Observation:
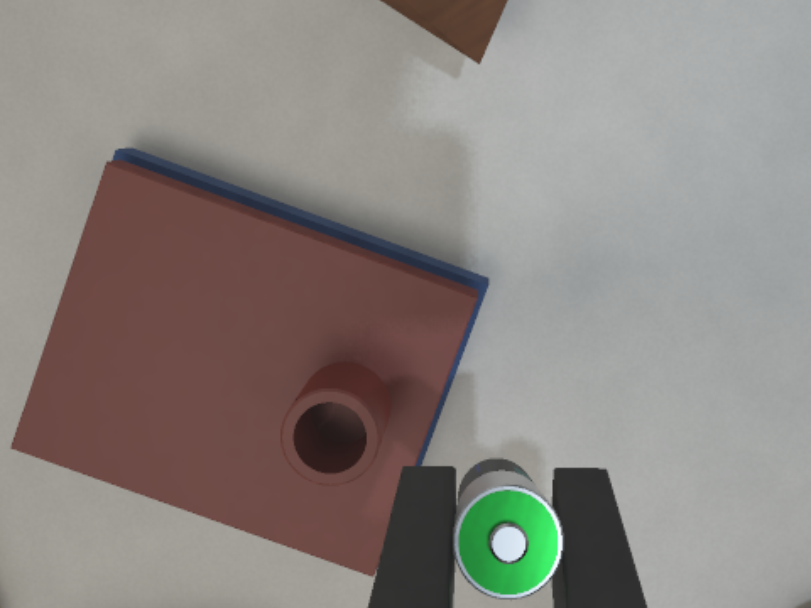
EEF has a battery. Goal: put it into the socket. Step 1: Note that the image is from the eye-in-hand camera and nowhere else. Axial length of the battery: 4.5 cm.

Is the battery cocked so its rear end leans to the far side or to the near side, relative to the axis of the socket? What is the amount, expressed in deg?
16° to the near side

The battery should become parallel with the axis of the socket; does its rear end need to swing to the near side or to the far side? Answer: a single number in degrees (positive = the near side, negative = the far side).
-16

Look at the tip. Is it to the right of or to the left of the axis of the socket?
right
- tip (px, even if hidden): (496, 497)
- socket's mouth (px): (329, 438)
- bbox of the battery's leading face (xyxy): [459, 459, 533, 536]
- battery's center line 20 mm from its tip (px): (500, 514)
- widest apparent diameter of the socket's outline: 74 px
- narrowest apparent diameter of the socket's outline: 71 px
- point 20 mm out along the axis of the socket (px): (306, 485)
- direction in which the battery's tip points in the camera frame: [-0.02, 0.18, 0.98]
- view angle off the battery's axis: 5°
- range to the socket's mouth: 16.5 cm
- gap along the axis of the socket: 18.7 mm
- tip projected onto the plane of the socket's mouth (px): (495, 452)
